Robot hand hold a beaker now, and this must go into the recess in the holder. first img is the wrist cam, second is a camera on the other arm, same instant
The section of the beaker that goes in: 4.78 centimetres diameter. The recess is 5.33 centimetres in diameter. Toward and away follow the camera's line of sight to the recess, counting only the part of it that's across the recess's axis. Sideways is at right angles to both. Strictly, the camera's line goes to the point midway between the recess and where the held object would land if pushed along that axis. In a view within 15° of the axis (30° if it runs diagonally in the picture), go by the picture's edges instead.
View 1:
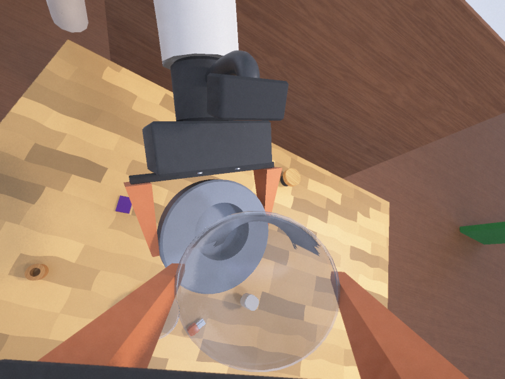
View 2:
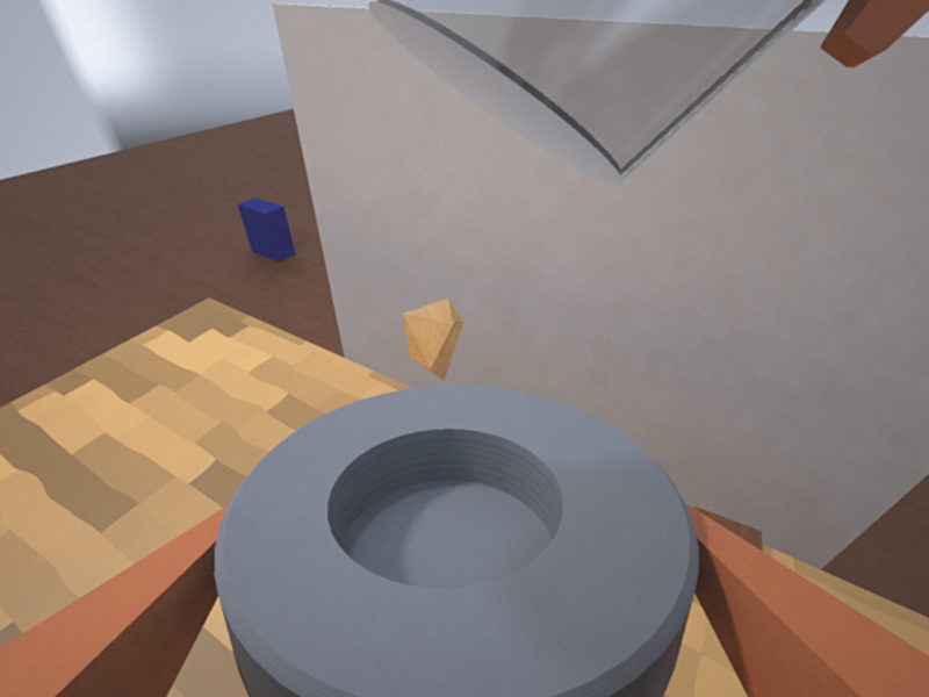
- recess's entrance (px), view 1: (223, 231)
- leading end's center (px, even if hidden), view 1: (257, 257)
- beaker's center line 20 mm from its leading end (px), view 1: (257, 270)
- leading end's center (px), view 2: (500, 104)
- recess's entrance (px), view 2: (446, 489)
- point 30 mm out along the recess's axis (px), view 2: (445, 371)
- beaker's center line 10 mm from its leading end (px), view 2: (535, 43)
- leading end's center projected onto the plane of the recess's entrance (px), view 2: (488, 494)
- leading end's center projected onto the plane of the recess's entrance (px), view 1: (213, 232)
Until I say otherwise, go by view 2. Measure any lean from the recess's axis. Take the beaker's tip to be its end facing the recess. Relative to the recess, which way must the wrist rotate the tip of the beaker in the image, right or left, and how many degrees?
Right, 31 degrees
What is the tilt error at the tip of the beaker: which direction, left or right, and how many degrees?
Left, 31°
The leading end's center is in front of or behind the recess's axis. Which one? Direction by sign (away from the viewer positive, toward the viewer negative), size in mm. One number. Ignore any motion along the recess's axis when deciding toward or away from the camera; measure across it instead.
-1.5
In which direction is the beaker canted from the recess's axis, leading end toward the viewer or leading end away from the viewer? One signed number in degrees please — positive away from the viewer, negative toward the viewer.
+2
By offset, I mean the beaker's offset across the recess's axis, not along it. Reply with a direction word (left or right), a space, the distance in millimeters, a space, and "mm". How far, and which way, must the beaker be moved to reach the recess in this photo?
left 9.8 mm
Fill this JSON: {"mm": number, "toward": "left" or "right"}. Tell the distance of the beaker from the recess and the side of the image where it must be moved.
{"mm": 9.8, "toward": "left"}
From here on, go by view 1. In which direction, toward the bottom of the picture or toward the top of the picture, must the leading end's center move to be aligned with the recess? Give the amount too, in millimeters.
up, 4.8 mm
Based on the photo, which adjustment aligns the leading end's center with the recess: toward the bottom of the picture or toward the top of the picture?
up
